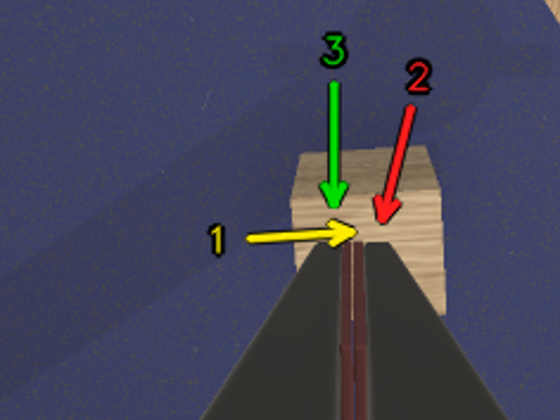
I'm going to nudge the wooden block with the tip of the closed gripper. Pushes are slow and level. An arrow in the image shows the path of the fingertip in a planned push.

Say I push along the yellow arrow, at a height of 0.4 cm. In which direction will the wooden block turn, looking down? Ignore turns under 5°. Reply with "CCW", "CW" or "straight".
CCW

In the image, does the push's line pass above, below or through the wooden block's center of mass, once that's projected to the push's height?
Below it

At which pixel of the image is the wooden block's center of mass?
(367, 227)

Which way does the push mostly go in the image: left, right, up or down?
right

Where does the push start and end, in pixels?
From (250, 238) to (351, 232)
